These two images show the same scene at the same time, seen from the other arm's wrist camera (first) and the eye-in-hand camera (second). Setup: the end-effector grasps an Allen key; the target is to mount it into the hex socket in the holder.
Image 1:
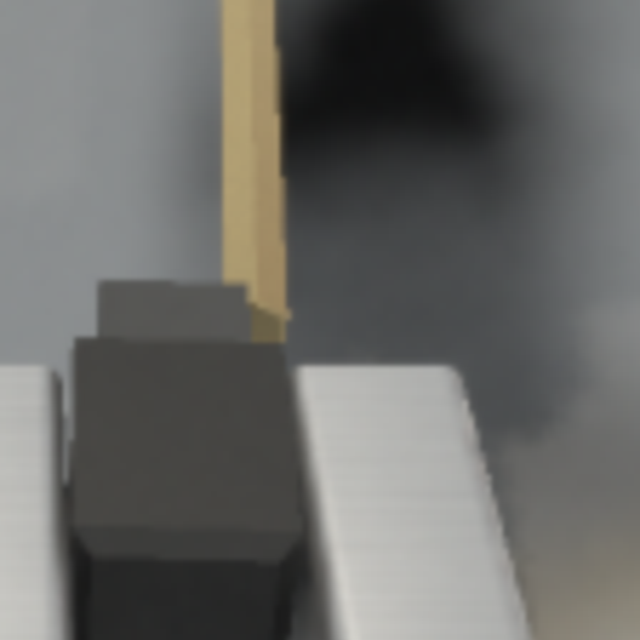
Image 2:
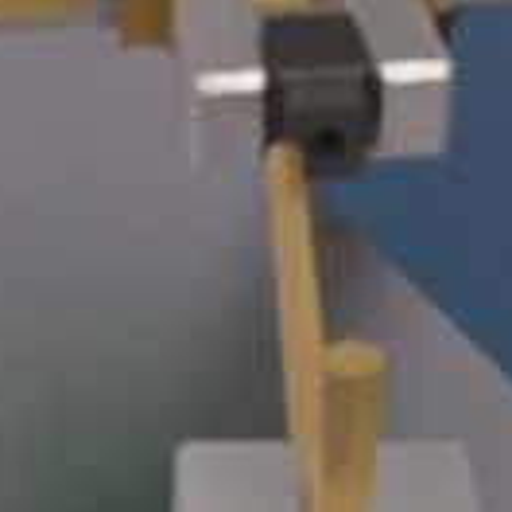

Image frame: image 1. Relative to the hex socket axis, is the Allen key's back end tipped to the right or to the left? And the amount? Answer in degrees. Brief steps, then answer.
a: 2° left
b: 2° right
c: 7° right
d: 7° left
Tip at [255, 330]
30 mm back along its center line: [248, 70]
If it were straight, that would be at [232, 74]
The difference has a component of 16.9 px to the right
At about 13.77 px/mm, that's 16.9 / 13.77 = 1.2 mm
Its back end leans asin(1.2 / 30) = 2° that way, so its tip points to the left
So: b
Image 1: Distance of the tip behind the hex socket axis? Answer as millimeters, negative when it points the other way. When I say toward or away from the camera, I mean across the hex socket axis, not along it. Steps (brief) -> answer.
Image 1: tip at [255, 330], hex socket at [168, 343]
Image 2: tip at [282, 157], hex socket at [326, 144]
Let g be the gap along the axis, d the offset away from image 1's camera, and s the offset to the right in image 1
s ≈ 5.4 mm
In image 1 it looks 0.6 mm out along the axis: 0.63 g - 0.78 d + 0.02 s = 0.6
In image 2 it looks 0.2 mm out along the axis: 0.5 g + 0.82 d - 0.29 s = 0.2
Solving: g = 2.0 mm, d = 1.0 mm
So: 1.0
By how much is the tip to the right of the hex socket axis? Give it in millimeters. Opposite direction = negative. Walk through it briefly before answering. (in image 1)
Tip at [255, 330], hex socket at [168, 343]
Gap along the axis ≈ 2.0 mm
Pushed straight in, it lands at [257, 350]
Its miss has a component of 87.6 px to the right
Scale that way ≈ 16.33 px/mm
Offset = 87.6 / 16.33 = 5.4 mm
So: 5.4
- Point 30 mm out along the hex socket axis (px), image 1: [158, 83]
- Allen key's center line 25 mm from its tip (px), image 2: [294, 273]
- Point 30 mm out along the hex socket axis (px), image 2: [359, 286]
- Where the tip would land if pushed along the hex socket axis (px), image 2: [281, 149]
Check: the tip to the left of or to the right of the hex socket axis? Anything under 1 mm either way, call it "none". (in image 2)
Left
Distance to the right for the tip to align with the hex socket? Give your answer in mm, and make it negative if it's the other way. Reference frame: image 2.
5.4
